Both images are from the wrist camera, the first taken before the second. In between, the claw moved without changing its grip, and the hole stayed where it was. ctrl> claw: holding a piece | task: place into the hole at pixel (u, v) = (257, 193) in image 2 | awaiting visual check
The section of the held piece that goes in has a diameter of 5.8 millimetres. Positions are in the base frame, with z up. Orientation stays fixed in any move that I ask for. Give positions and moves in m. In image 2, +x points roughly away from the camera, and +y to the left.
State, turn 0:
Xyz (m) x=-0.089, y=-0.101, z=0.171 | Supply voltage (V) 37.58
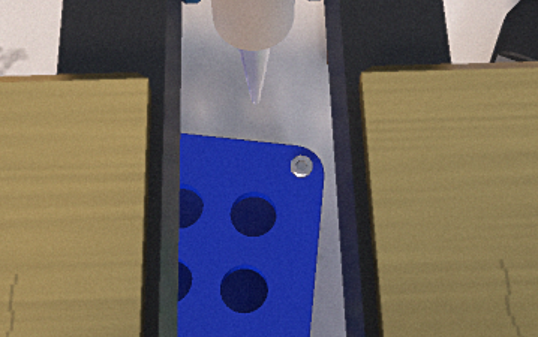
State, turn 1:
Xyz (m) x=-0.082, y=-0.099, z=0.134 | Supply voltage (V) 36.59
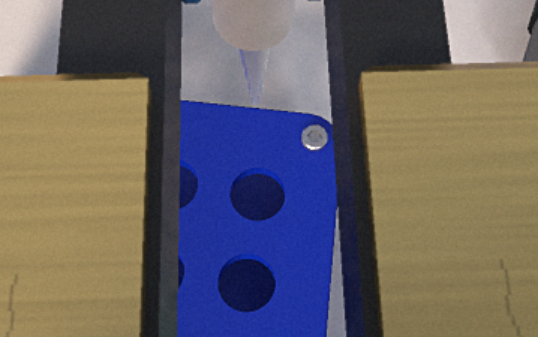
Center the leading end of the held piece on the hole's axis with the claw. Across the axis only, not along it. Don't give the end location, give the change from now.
x=0.001, y=0.000, z=0.000
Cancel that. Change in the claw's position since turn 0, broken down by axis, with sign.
x=0.007, y=0.002, z=-0.037
